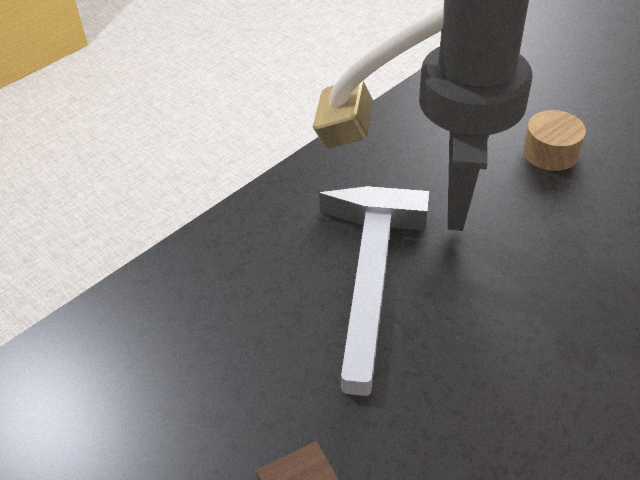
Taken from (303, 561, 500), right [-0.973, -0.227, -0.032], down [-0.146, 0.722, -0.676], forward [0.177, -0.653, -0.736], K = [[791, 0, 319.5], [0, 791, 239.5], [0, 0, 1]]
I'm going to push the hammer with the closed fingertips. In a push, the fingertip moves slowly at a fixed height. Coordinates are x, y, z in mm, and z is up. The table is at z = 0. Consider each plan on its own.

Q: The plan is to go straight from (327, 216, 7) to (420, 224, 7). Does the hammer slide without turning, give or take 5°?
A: No

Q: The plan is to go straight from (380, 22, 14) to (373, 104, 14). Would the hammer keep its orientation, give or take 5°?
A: Yes

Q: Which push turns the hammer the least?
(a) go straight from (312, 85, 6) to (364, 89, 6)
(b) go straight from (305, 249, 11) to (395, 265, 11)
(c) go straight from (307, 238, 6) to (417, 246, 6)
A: (a)

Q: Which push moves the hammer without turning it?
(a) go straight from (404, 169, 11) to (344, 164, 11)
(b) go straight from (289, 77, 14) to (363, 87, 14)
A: (b)

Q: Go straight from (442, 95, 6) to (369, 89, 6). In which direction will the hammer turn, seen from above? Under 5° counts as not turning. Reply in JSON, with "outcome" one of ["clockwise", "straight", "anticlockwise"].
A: {"outcome": "straight"}

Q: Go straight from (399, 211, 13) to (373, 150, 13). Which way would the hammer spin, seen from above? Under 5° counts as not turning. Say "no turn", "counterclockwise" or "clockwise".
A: counterclockwise

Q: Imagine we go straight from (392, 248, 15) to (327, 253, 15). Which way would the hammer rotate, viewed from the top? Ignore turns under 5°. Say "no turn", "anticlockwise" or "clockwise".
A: anticlockwise

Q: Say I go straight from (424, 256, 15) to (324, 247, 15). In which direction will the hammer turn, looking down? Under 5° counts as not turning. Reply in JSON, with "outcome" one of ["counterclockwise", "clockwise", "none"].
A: {"outcome": "counterclockwise"}

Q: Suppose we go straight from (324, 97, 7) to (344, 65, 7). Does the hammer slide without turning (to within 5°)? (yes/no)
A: no

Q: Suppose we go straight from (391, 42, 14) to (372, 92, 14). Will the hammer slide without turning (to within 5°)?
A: Yes.
